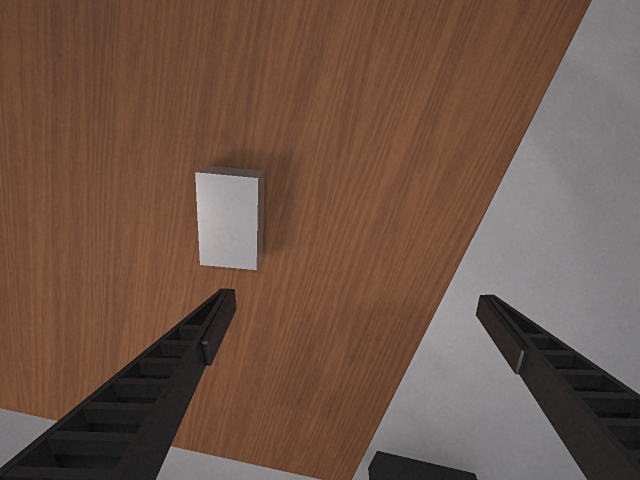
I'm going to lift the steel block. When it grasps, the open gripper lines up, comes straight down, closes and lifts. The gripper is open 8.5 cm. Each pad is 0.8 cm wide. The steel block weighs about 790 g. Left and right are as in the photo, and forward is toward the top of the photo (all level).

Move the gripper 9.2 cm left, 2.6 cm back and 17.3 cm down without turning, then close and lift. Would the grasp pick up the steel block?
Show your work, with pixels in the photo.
Open fingertips: (184, 214) and (283, 216)
Their height above the table: 0.3 cm
Way in: clear.
The fingers overlap it by 2.4 cm from their tips.
Width at the pads: 4.7 cm
Once gripped, the pads press on it about 5° from head-on.
Weight: about 790 g
Center of mass: (232, 218), 0.1 cm horizontally from the middle of where it's gripped
The pads can hold that.
Answer: Yes

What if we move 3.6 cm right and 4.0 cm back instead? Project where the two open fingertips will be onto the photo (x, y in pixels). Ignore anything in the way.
(334, 386) and (551, 392)

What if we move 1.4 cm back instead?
(239, 330) and (470, 336)

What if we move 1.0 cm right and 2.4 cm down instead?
(275, 268) and (479, 272)
